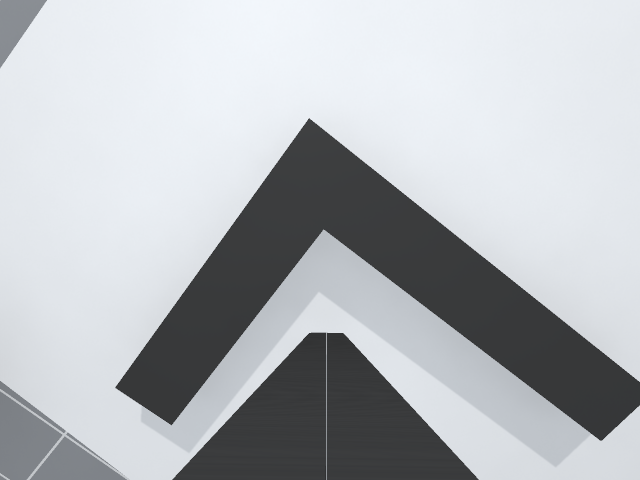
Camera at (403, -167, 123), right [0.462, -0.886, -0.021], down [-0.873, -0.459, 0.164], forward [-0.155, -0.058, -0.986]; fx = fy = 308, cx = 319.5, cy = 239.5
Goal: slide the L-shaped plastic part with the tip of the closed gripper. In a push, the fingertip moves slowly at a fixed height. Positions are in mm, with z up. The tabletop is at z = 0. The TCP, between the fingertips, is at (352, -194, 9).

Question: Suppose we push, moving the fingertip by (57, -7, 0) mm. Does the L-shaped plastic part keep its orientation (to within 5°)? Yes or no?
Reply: Yes

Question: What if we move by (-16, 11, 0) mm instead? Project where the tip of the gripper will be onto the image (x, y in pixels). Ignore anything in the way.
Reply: (282, 357)

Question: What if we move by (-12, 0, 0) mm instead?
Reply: (312, 361)

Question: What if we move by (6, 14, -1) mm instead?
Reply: (301, 308)

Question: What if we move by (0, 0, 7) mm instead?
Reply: (326, 346)

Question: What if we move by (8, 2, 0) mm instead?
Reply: (330, 318)
